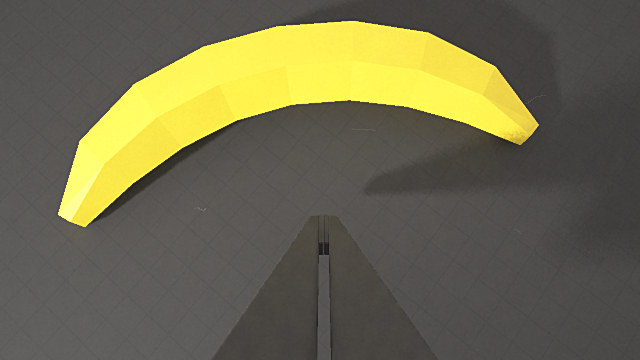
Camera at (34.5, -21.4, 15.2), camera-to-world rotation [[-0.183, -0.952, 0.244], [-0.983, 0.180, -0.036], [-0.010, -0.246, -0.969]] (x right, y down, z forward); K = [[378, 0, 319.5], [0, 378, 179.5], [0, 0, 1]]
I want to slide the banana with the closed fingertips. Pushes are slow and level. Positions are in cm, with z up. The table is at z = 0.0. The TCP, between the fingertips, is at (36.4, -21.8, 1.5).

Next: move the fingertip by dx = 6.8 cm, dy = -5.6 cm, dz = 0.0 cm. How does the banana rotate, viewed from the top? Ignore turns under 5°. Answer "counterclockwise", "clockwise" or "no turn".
counterclockwise
